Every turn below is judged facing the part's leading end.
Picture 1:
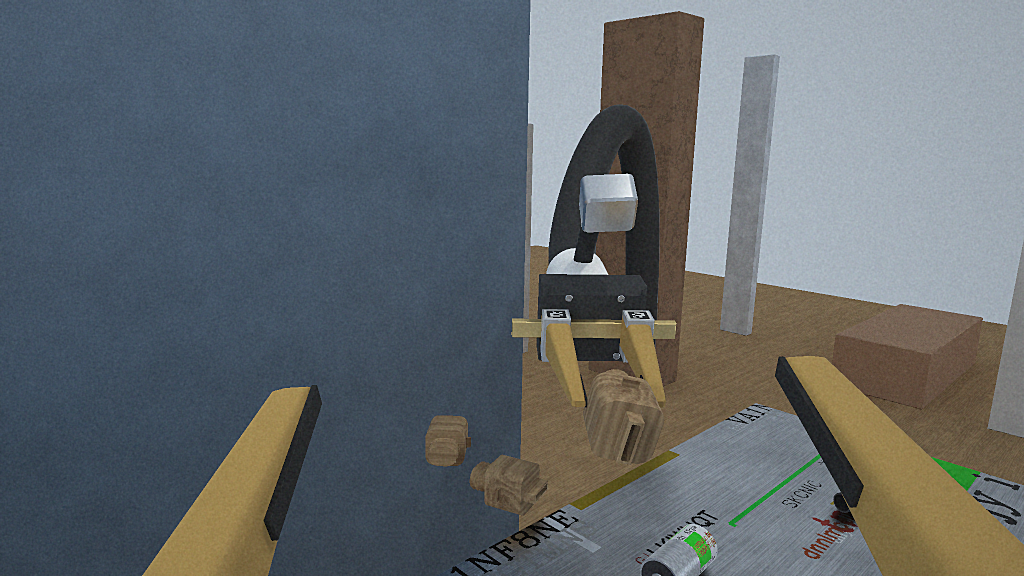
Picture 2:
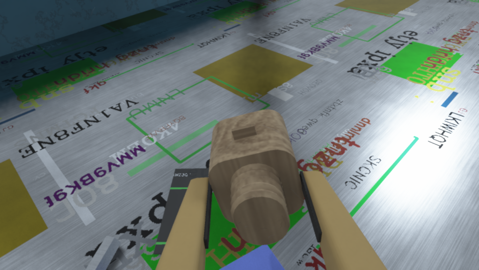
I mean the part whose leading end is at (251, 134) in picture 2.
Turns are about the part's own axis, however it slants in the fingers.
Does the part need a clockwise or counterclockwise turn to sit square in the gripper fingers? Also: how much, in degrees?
counterclockwise, 12°

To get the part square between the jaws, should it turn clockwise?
no
